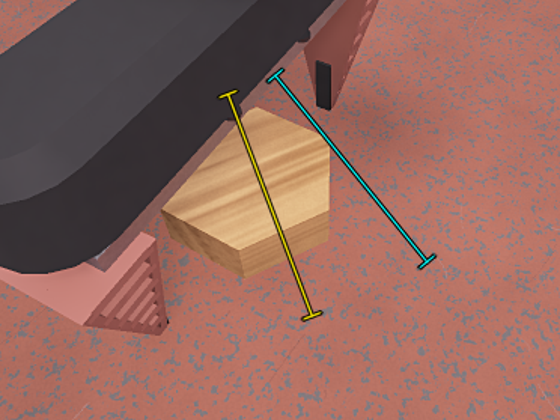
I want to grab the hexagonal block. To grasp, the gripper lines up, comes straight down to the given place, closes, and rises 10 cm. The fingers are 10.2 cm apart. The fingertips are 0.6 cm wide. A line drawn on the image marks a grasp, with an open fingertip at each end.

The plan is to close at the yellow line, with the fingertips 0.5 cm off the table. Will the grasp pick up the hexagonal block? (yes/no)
yes
